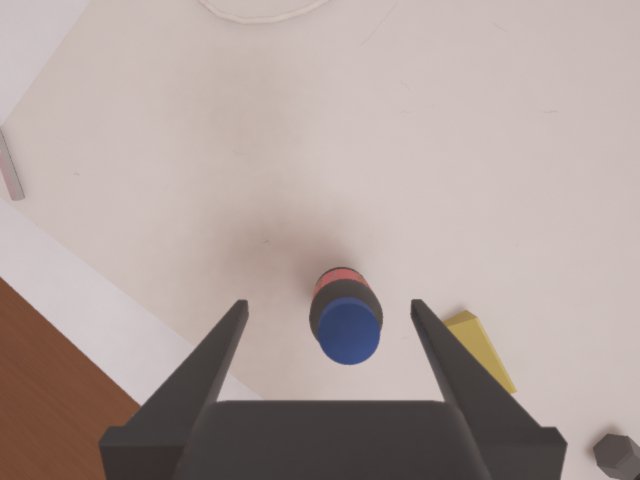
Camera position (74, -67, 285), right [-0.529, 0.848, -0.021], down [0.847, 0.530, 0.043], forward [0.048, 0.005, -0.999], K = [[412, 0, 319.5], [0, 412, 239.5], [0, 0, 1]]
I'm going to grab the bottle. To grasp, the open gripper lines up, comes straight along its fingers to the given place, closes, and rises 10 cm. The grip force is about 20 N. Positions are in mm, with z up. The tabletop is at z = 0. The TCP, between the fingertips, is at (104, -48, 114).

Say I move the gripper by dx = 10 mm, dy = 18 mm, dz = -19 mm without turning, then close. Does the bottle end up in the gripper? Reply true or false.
true

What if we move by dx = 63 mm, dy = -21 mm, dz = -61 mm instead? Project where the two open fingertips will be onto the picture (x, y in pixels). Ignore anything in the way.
(180, 359) and (298, 358)

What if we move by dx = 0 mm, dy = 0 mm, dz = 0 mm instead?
(248, 308) and (410, 307)
